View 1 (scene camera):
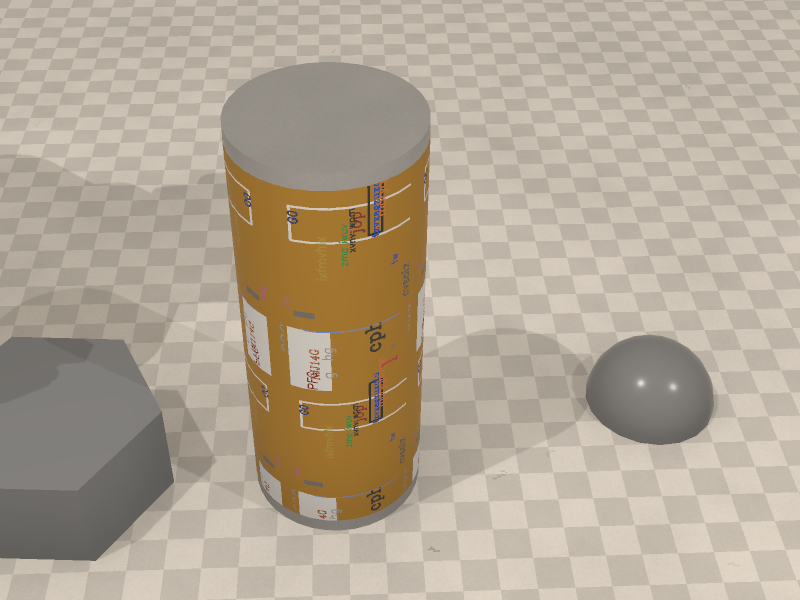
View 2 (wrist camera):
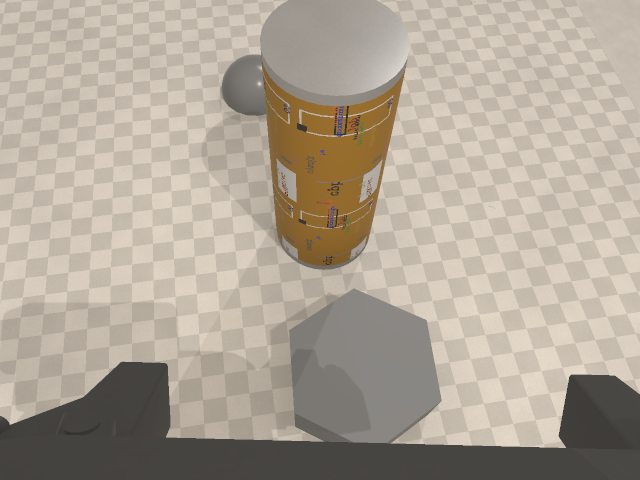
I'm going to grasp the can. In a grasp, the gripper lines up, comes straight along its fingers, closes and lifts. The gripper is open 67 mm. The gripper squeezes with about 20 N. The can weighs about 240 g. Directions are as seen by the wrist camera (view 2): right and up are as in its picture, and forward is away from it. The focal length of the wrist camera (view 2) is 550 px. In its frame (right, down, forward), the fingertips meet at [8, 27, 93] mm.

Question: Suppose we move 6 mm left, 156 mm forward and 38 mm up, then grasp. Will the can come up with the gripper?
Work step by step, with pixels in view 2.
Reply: Open fingertips: [250, 213] and [398, 218]
Their height above the table: 58 mm
Way in: clear.
The fingers overlap it by 6 mm from their tips.
They meet a corner or a slope.
That's too steep for friction to hold.
Answer: No

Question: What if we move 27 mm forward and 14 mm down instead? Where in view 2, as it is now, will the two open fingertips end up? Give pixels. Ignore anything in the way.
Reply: [202, 424] and [509, 432]
